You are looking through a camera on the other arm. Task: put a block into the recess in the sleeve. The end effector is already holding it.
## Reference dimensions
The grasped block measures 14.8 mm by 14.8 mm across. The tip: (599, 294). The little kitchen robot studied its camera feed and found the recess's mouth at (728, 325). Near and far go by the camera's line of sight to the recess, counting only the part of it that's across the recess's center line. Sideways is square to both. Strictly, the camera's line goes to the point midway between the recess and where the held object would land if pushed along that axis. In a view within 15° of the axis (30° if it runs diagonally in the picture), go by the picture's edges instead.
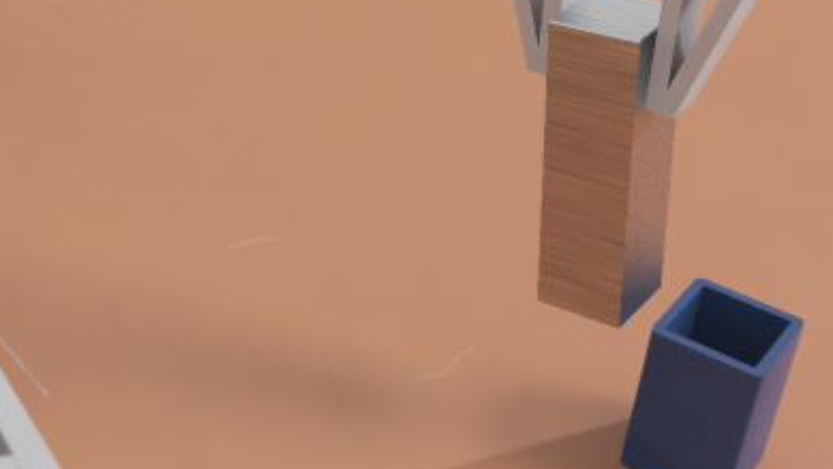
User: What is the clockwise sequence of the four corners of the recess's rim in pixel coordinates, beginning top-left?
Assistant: (703, 284), (792, 321), (754, 368), (664, 328)
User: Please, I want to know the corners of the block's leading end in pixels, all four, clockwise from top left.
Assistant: (537, 301), (580, 261), (661, 287), (618, 330)
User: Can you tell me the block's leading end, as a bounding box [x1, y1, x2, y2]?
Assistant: [537, 261, 661, 330]
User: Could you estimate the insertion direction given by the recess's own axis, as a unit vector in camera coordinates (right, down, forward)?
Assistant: [0.01, 0.82, 0.58]
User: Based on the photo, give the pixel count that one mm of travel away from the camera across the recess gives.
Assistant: 3.6
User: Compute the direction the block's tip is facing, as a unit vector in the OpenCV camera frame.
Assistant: [0.10, 0.85, 0.51]
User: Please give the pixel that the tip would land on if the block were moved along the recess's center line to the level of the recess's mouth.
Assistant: (596, 307)
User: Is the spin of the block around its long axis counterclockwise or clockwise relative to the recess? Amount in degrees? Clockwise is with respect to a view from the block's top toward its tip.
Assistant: Clockwise, 2 deg
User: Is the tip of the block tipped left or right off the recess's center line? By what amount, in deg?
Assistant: Right, 7 deg
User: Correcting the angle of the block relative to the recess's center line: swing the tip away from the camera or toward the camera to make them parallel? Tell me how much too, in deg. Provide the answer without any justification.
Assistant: Away, 2 deg
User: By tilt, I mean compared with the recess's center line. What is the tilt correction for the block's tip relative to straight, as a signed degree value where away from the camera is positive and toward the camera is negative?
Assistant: +2°
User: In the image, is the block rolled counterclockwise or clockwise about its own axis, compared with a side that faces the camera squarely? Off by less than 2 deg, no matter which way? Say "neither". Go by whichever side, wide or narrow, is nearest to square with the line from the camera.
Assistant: Clockwise
